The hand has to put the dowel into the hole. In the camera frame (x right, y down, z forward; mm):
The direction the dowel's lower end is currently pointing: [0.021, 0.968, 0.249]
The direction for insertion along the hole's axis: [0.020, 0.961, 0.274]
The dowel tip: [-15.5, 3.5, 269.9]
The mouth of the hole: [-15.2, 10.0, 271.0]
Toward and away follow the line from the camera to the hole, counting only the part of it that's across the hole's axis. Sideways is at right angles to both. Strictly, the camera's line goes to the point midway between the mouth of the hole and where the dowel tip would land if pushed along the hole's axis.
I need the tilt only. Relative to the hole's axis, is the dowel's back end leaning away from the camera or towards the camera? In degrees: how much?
away, 2 deg

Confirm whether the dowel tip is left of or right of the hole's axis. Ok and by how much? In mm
left, 0.2 mm

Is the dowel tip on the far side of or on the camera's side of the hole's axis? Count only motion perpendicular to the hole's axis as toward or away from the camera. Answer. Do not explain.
far side
